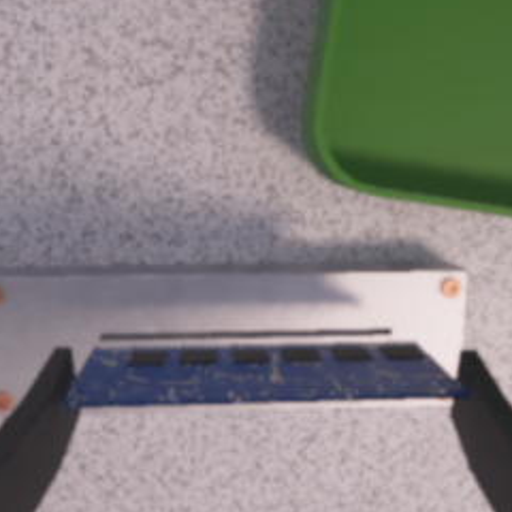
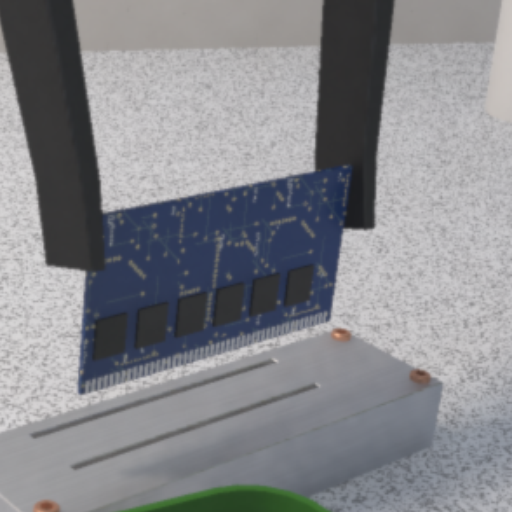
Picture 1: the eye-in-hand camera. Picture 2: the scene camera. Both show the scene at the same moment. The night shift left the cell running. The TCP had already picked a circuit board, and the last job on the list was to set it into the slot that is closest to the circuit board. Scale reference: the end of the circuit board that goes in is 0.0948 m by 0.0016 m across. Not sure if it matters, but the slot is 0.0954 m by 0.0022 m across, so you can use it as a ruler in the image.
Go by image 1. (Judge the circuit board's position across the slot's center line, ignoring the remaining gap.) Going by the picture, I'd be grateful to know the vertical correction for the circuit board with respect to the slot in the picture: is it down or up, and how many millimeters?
Down, 2 mm
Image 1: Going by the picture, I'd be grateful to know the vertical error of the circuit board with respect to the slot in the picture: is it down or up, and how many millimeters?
Up, 2 mm
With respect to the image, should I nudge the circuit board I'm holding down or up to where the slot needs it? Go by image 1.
down
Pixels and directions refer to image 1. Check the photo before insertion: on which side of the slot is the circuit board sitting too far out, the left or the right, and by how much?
The right, 2 mm
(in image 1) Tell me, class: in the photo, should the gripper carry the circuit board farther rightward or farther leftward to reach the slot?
It should carry it farther leftward.
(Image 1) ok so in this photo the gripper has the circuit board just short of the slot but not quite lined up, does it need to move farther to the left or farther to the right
farther to the left
